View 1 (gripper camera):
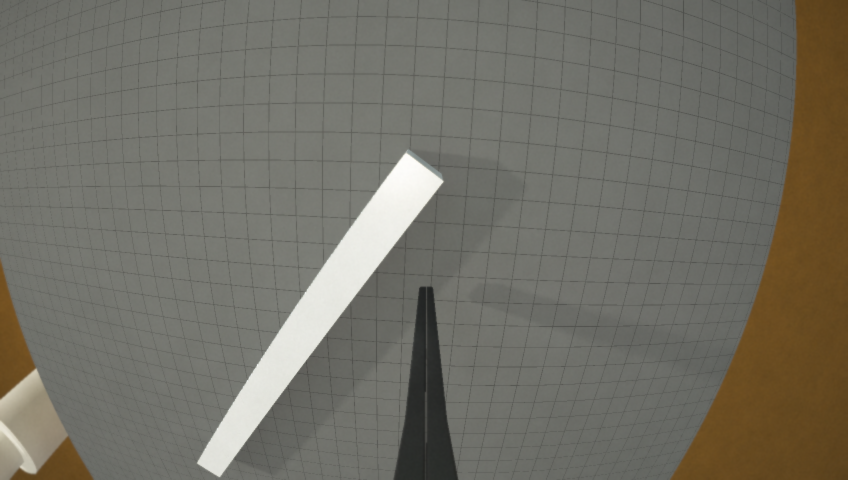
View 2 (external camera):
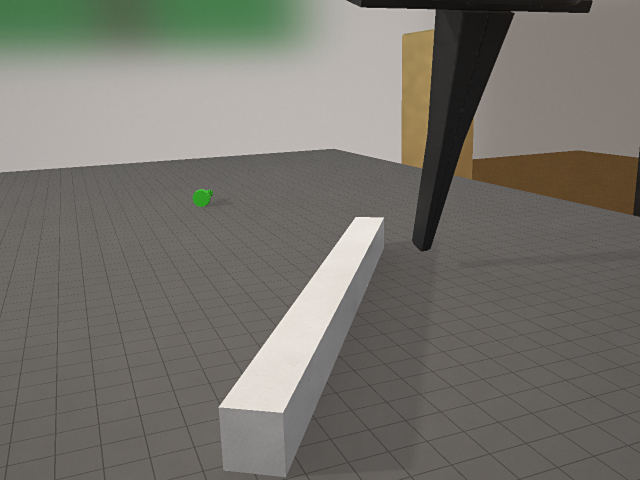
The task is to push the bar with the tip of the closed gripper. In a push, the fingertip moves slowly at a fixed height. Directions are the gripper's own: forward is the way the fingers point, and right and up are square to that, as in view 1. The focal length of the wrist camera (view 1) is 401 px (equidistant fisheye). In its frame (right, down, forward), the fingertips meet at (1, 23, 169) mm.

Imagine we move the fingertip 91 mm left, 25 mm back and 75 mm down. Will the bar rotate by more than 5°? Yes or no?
No

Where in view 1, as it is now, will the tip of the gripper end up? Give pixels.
(260, 418)

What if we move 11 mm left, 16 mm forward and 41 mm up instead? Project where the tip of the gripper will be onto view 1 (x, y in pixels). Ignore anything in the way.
(399, 190)

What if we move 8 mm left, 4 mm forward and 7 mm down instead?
(409, 298)

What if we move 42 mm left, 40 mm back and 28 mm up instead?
(293, 314)
